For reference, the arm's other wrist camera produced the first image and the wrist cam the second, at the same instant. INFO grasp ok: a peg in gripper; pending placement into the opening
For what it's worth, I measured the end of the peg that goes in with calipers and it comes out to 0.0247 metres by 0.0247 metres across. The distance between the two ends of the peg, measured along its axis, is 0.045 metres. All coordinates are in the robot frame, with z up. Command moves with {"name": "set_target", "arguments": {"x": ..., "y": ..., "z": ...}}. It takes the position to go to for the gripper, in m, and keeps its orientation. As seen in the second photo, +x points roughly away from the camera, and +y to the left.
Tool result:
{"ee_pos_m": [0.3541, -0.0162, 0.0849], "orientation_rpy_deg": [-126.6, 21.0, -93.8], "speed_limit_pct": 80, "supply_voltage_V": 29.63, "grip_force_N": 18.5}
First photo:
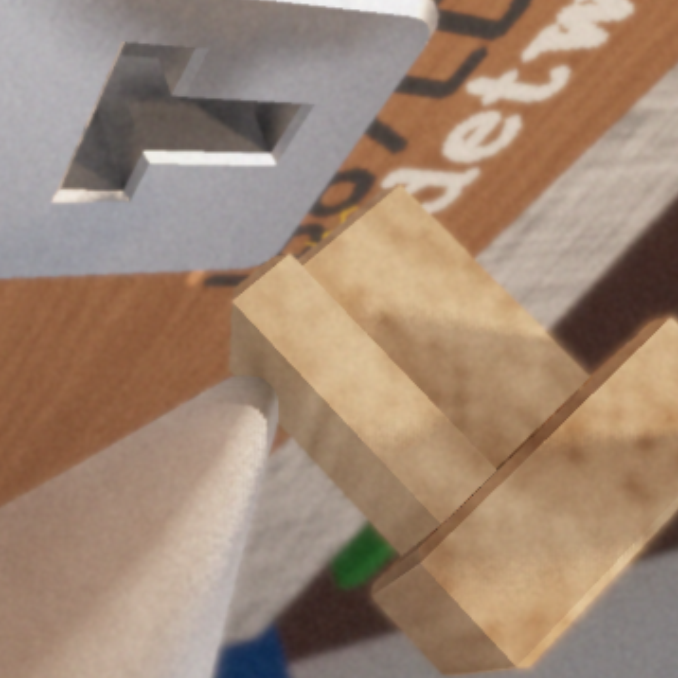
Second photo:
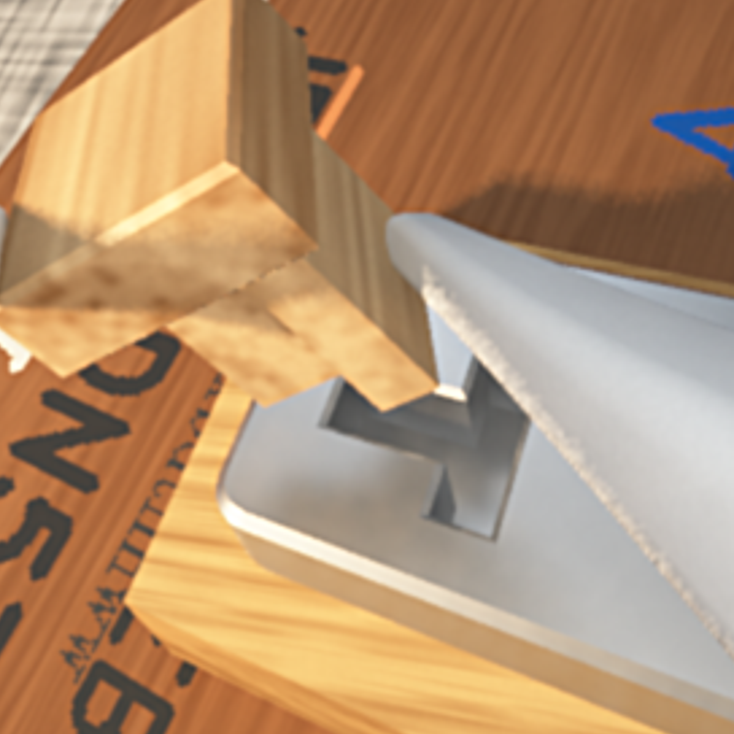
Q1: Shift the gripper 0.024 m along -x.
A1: {"name": "set_target", "arguments": {"x": 0.3301, "y": -0.0162, "z": 0.0849}}
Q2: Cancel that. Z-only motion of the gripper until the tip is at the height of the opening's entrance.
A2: {"name": "set_target", "arguments": {"x": 0.3541, "y": -0.0162, "z": 0.0649}}
